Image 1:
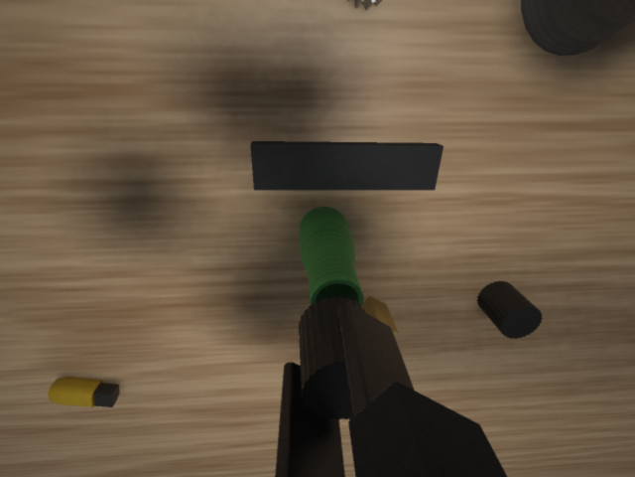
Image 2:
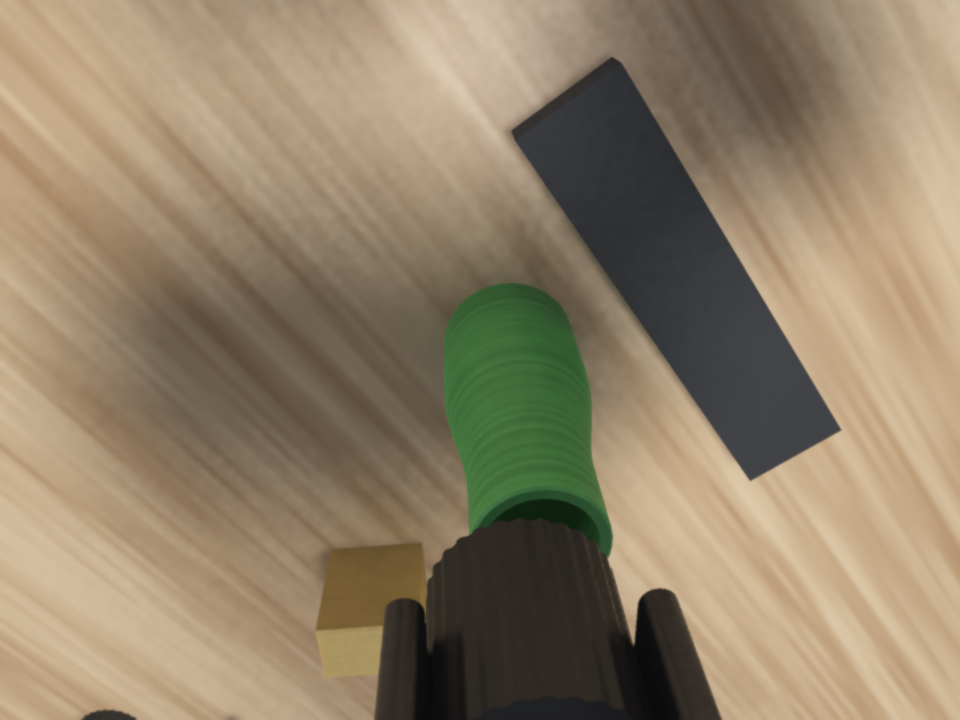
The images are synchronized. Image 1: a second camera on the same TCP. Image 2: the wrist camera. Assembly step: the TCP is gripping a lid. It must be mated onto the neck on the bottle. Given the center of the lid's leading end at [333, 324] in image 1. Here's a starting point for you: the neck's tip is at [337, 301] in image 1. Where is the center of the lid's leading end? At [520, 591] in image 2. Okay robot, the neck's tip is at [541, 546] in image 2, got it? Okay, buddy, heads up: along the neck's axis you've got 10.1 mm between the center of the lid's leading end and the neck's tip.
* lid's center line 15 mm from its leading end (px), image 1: [339, 354]
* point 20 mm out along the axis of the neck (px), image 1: [343, 336]
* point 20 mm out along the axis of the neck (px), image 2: [557, 642]
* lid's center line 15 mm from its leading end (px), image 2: [531, 674]
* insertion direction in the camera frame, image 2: [-0.04, -0.46, 0.89]
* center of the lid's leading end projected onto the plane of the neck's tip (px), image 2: [515, 546]
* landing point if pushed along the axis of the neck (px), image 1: [330, 308]

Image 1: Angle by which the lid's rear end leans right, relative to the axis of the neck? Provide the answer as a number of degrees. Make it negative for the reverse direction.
+1

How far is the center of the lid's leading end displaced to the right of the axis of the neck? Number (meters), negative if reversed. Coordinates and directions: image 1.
-0.003

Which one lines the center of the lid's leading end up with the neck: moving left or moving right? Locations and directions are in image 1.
right

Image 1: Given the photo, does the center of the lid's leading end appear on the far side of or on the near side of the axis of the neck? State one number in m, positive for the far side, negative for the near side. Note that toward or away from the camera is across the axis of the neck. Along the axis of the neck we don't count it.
+0.003

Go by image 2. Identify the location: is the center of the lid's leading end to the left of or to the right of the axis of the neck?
left

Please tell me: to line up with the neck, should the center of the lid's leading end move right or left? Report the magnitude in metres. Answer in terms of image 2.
0.004 m right
